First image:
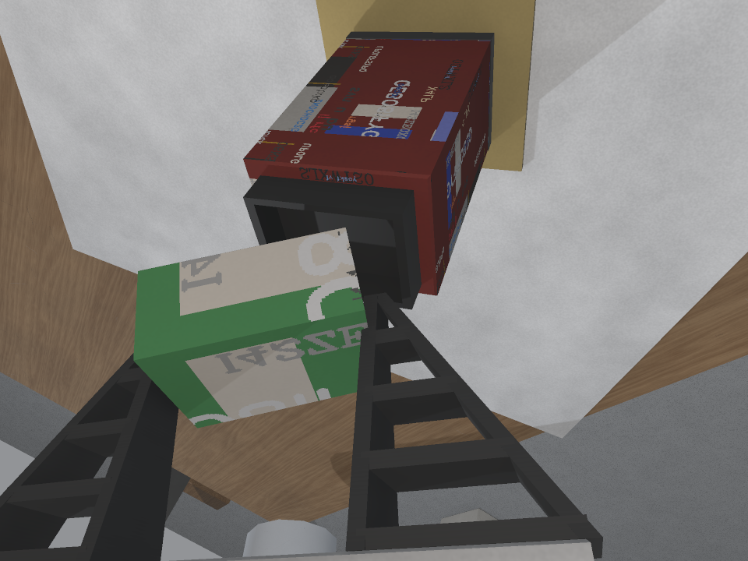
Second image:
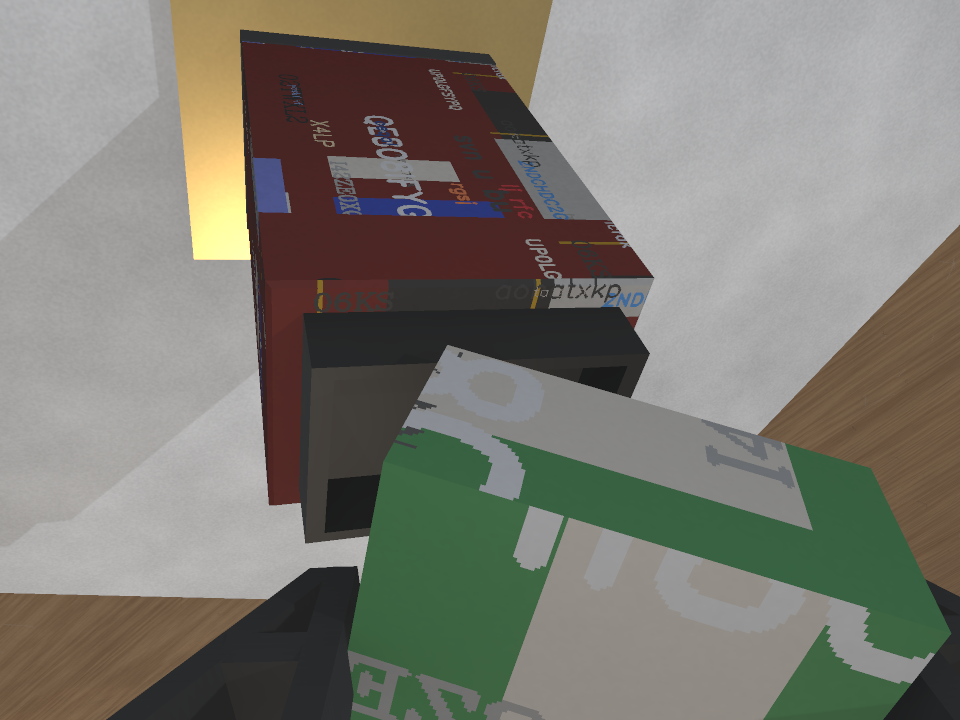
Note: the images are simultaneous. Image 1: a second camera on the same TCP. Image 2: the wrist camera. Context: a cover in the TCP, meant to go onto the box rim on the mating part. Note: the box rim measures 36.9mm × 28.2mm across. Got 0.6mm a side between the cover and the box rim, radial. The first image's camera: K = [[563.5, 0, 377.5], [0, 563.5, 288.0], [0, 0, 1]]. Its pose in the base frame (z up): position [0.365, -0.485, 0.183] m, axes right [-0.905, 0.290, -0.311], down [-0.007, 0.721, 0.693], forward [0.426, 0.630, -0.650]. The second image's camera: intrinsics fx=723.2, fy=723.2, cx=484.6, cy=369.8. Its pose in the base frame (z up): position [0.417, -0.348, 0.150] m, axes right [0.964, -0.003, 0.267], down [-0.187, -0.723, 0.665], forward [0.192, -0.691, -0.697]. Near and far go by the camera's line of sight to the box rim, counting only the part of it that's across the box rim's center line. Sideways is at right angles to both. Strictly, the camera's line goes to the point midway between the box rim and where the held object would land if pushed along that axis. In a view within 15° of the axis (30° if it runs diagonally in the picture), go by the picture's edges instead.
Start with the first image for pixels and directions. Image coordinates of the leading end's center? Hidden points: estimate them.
x=263, y=294

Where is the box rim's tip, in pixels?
x=330, y=255

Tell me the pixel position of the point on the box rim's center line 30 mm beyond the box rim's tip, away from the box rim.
x=273, y=356

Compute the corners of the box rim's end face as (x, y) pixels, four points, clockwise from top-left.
x=242, y=197, x=402, y=214, x=412, y=309, x=273, y=287

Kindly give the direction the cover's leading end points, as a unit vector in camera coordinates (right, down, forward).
[-0.20, -0.80, 0.57]

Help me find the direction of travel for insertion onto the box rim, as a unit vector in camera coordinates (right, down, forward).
[0.31, -0.69, 0.65]

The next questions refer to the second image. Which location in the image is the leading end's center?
x=604, y=530

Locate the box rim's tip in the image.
x=471, y=452

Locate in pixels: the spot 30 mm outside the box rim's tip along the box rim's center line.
x=558, y=709

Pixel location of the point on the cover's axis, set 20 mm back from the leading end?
x=593, y=687

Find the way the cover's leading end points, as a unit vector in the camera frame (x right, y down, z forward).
[0.19, -0.45, 0.87]

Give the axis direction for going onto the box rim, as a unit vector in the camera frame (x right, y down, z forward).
[-0.27, -0.67, 0.70]

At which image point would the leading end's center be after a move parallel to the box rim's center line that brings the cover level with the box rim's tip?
x=560, y=437

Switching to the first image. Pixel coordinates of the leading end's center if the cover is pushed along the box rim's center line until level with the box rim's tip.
x=288, y=253

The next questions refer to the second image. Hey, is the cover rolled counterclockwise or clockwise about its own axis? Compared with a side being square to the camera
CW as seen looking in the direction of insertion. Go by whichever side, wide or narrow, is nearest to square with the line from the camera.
clockwise

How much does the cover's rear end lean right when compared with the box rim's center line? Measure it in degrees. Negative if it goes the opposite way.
-20

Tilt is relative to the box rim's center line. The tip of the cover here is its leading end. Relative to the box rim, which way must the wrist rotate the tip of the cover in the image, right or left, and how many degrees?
Left, 20 degrees

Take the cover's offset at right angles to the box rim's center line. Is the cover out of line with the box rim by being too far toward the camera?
No

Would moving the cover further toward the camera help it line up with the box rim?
Yes

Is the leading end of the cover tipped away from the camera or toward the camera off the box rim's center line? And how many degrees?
away, 24°

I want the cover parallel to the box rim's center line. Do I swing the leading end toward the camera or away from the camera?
toward

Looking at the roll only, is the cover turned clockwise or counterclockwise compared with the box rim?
clockwise

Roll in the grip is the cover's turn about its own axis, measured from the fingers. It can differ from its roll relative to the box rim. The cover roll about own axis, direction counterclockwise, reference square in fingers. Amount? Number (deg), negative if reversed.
-14
